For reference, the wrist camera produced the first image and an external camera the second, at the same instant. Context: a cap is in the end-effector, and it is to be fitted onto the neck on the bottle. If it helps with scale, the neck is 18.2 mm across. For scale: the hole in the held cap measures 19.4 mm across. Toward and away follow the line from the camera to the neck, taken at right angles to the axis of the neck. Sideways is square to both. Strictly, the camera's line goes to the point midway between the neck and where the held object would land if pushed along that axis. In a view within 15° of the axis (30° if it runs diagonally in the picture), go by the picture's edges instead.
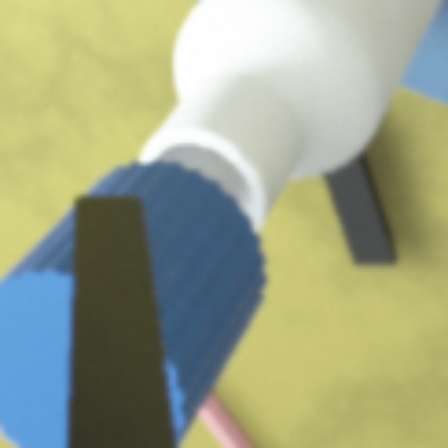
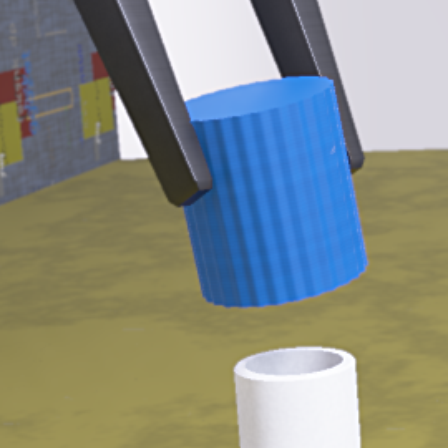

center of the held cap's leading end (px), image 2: (284,278)
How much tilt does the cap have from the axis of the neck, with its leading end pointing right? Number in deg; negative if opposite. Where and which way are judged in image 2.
7
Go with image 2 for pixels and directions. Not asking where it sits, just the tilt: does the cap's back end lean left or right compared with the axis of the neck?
left
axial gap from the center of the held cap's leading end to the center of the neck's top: 13 mm
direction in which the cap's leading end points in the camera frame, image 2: [0.18, 0.95, 0.26]
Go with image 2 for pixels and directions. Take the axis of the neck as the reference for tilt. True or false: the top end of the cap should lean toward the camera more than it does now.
False
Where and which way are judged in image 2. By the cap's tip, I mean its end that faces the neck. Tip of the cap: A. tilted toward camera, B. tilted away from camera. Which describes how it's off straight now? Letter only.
B
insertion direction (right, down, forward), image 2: [0.07, 0.98, 0.18]
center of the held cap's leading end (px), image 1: (170,252)
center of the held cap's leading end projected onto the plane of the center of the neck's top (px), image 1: (209,195)
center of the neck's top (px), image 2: (294,362)
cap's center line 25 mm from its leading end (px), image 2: (252,117)
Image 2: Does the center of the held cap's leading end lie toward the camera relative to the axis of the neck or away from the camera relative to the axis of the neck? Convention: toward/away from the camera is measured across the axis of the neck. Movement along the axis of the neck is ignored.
away
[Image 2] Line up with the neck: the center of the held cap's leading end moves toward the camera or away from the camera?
toward
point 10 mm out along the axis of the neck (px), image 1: (171,233)
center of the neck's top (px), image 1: (200,190)
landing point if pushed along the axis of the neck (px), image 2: (290,360)
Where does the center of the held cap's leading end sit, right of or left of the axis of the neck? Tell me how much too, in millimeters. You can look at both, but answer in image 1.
right, 1 mm
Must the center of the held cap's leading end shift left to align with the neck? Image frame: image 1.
yes
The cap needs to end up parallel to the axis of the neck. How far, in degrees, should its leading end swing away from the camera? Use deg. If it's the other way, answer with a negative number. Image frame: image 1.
-8
